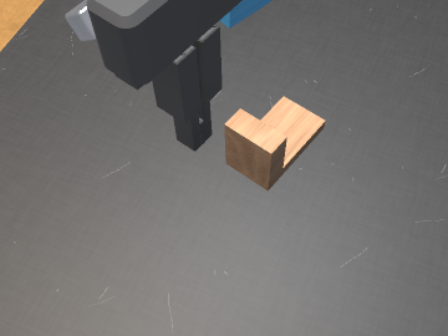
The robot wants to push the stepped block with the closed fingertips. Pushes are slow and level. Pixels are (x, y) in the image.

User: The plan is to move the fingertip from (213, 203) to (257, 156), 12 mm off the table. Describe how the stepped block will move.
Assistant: It slides along with almost no turn.
